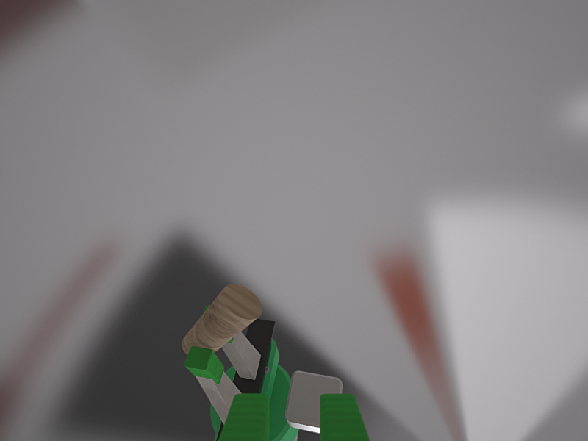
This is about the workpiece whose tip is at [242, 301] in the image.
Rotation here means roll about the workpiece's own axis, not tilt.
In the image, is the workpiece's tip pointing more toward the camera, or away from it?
toward
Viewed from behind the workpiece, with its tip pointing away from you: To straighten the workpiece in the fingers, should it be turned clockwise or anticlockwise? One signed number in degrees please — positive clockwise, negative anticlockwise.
14
